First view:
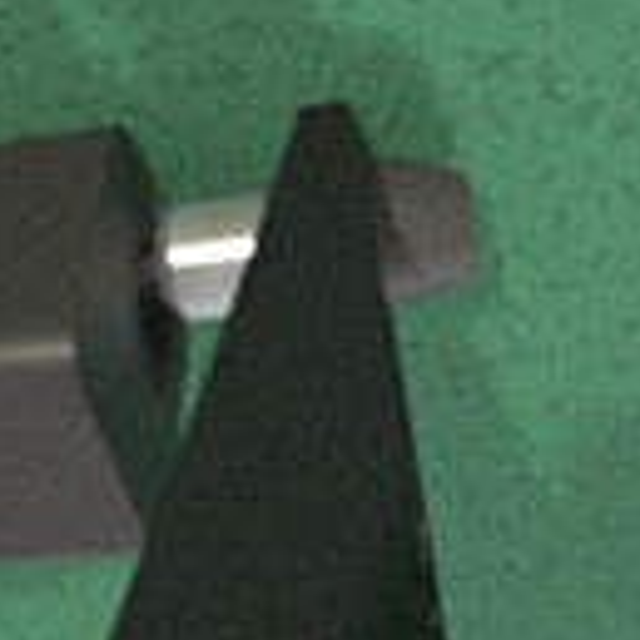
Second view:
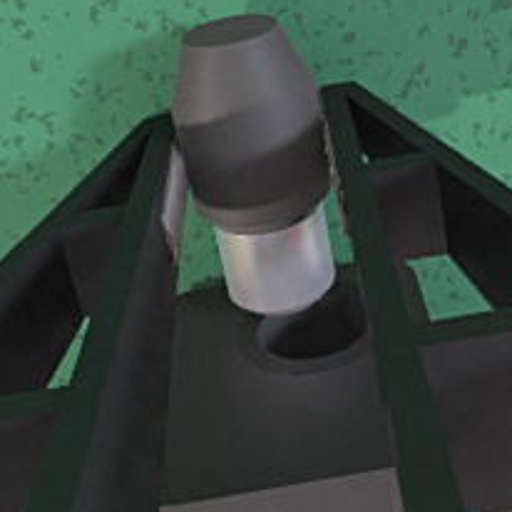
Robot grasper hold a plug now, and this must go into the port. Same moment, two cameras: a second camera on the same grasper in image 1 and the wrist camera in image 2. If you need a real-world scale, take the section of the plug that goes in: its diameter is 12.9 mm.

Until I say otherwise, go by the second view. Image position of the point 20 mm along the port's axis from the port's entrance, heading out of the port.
(283, 173)

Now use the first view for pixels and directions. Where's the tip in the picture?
(167, 264)

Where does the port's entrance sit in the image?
(155, 316)

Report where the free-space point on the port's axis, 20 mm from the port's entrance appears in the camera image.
(336, 293)

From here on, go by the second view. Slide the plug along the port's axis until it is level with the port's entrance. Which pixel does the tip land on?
(287, 305)

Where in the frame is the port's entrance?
(313, 324)

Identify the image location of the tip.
(284, 294)

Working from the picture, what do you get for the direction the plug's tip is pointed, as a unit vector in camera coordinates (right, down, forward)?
[0.17, 0.91, 0.37]

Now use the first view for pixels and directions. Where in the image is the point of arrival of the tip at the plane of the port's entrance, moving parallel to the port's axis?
(153, 266)

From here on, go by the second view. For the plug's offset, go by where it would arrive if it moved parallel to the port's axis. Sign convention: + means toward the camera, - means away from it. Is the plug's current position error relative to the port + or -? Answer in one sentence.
The error is -.

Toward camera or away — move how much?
5.2 mm toward the camera.

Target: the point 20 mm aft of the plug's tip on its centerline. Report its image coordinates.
(253, 146)

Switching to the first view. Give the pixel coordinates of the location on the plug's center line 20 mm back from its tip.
(346, 240)

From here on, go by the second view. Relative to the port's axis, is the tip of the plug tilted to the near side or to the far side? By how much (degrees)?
0°

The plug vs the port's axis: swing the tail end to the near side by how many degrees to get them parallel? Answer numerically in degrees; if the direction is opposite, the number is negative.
0

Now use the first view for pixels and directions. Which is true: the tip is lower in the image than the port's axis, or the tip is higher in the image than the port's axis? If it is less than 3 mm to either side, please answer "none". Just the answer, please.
Higher

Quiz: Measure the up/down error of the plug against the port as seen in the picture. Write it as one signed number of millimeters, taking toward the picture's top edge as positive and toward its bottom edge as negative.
+5.5 mm
